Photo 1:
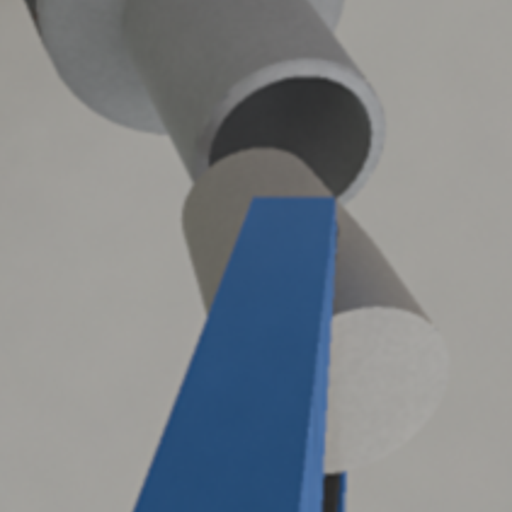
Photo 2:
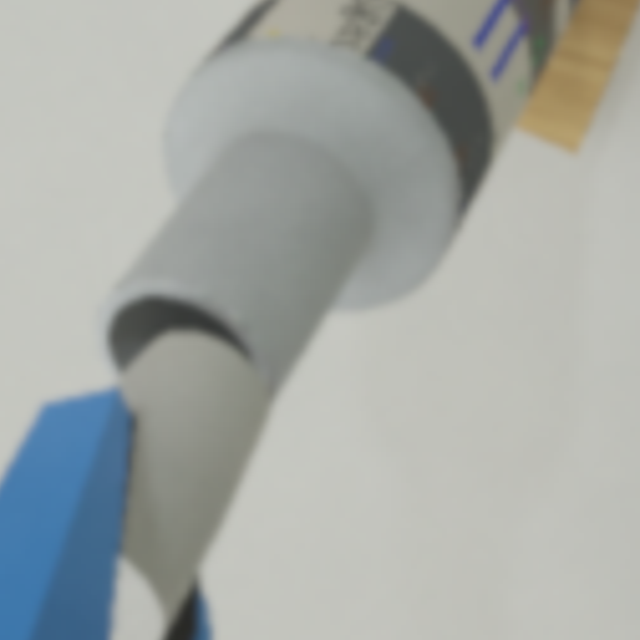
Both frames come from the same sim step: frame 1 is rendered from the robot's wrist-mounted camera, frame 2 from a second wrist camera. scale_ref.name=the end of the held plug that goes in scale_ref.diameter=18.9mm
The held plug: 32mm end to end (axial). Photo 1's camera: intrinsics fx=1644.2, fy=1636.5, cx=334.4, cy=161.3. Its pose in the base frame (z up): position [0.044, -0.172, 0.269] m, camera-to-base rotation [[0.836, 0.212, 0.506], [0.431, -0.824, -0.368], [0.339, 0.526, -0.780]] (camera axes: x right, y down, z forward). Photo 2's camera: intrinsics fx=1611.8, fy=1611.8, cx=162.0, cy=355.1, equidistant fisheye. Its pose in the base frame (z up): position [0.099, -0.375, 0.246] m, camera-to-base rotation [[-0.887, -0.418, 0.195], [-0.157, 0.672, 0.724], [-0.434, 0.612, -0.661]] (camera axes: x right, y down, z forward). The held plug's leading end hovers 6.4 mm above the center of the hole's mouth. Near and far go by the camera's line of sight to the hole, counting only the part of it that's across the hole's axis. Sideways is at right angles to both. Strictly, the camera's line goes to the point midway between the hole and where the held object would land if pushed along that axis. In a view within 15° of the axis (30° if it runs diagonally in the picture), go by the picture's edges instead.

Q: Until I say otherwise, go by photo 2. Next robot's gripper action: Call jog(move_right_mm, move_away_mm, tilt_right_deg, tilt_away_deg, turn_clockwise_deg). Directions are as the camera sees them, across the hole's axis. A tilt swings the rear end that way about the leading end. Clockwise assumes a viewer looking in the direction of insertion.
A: jog(-3.9, 6.1, 0, 0, 0)
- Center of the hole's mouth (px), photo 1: (291, 150)
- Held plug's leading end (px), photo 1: (250, 208)
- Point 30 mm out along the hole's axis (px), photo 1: (389, 309)
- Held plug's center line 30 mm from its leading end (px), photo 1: (345, 382)
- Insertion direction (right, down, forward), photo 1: [-0.34, -0.53, 0.78]
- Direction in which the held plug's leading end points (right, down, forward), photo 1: [-0.34, -0.53, 0.78]
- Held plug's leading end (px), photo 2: (206, 388)
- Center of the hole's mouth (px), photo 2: (181, 363)
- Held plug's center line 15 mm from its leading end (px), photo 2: (145, 479)
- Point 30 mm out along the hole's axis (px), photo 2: (57, 541)
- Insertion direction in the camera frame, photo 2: [0.43, -0.61, 0.66]
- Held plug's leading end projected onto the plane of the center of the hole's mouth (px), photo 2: (230, 352)
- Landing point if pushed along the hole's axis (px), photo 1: (233, 177)
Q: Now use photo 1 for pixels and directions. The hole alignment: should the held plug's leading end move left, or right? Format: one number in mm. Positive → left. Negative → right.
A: -7.2
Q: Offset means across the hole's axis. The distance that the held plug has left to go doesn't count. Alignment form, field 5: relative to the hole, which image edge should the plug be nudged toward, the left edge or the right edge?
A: Right edge
